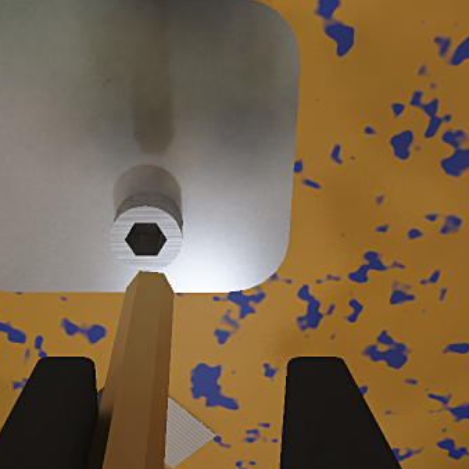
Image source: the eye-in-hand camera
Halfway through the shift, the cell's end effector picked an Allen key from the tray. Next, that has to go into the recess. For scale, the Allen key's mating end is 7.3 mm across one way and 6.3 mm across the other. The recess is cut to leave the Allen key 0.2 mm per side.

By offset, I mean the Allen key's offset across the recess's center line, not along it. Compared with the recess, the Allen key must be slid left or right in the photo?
Left
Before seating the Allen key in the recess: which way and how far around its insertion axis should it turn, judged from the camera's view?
counterclockwise 5°
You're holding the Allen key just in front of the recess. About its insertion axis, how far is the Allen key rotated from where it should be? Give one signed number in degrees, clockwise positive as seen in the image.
+5°
